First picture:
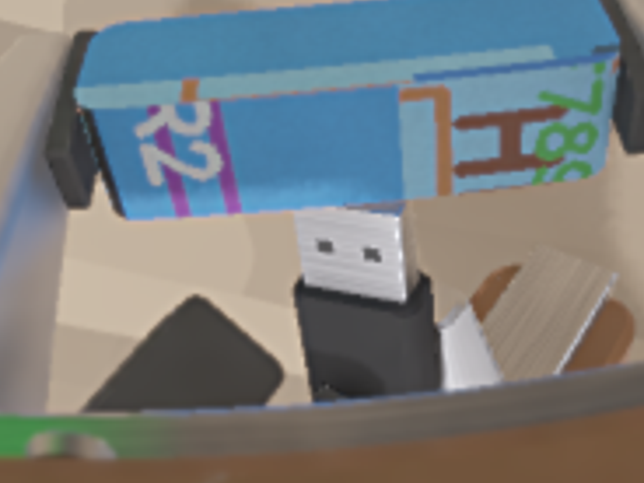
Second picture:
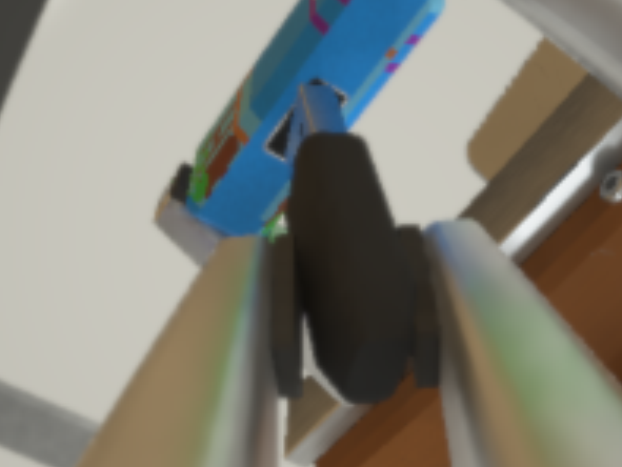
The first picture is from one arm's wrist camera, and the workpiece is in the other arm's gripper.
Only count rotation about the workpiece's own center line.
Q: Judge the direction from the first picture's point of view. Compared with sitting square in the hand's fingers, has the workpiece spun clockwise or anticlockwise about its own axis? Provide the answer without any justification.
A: Anticlockwise
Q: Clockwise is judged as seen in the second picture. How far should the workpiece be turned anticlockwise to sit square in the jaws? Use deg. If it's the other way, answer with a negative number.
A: 15.0
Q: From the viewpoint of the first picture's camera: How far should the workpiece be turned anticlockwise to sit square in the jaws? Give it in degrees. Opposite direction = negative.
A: -15.0
